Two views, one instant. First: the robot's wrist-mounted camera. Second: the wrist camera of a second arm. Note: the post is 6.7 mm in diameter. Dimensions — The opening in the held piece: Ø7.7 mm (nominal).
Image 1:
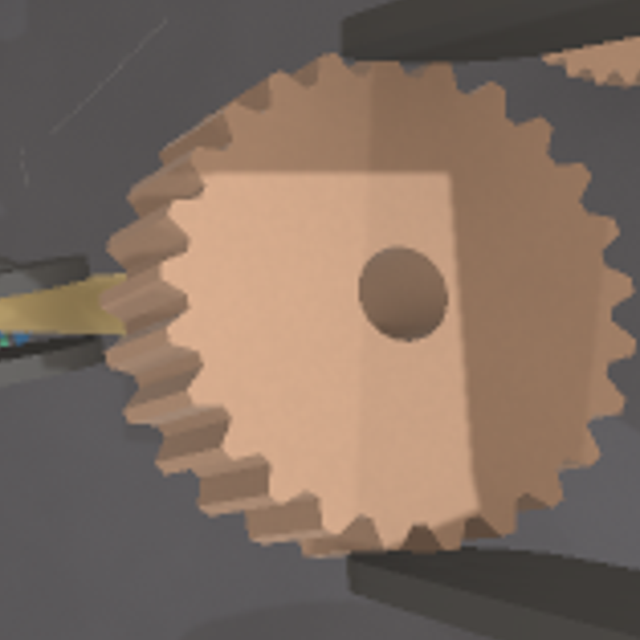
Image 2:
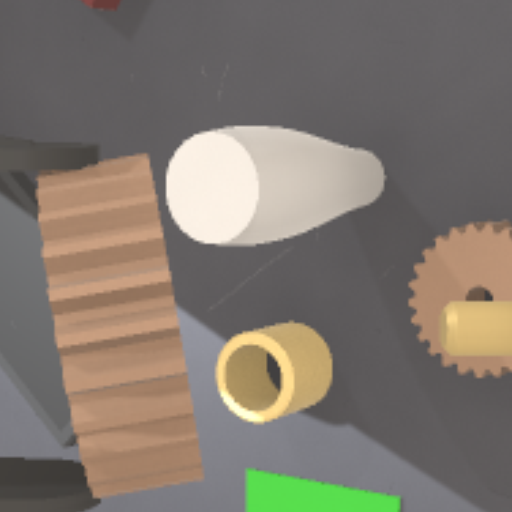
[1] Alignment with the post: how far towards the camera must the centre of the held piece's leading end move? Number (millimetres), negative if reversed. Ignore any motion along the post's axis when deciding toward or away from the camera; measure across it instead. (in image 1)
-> 0
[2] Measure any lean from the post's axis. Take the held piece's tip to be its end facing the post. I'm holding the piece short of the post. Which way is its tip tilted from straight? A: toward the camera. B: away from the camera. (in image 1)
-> B
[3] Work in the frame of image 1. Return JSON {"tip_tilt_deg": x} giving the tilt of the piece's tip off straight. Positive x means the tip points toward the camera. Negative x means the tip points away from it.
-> {"tip_tilt_deg": -2}
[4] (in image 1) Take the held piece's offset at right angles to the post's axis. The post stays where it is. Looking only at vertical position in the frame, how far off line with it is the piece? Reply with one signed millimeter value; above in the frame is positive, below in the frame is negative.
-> -2 mm
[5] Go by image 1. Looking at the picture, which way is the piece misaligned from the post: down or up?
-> Down
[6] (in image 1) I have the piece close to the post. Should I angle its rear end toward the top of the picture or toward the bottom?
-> Bottom
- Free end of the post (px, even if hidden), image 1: (164,304)
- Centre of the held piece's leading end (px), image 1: (324,321)
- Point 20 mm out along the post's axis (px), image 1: (254,303)
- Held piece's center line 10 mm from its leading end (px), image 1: (382,301)
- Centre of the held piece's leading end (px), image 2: (175,316)
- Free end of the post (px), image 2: (443,328)
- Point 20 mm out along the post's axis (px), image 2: (283,328)
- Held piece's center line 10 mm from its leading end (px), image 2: (95,330)
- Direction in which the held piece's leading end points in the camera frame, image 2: [0.99, -0.17, 0.01]
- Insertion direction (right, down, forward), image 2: [1.00, 0.00, 0.01]
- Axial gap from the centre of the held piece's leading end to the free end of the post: 33 mm
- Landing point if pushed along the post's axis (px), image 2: (444,316)
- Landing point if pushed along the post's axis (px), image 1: (161,319)
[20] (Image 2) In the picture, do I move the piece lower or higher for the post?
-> Move it lower in the picture.
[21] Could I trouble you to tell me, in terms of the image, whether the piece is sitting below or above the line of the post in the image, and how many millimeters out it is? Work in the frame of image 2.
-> Above, 1 mm
